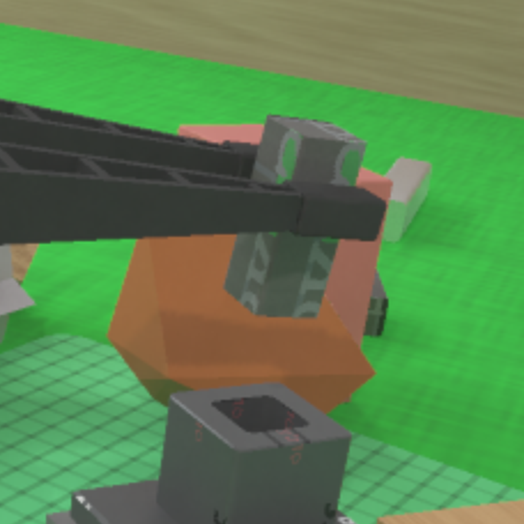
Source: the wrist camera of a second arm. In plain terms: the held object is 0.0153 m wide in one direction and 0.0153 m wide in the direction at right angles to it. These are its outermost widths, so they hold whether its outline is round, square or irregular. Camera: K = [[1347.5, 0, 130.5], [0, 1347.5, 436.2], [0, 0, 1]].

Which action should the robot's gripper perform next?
Swing the held object's tail end 6 degrees left, pivoting on its tip. Roll it 4 degrees counterclockwise, as seen from its tail end. Move the held object 2 mm right and 2 mm away from the camera. Then slide it straight in.
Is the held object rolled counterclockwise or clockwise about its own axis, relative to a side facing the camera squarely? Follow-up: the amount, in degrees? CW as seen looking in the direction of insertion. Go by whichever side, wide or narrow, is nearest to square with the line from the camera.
counterclockwise, 34 degrees
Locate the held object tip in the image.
(269, 302)
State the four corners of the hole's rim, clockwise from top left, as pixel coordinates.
(207, 401), (271, 394), (313, 425), (248, 433)
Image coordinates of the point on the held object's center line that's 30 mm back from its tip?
(308, 159)
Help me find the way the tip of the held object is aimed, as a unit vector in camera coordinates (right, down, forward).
[-0.21, 0.88, 0.42]
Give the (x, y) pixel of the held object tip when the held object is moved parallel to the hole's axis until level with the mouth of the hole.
(251, 415)
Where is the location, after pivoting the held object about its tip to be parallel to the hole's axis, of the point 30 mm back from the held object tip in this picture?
(293, 157)
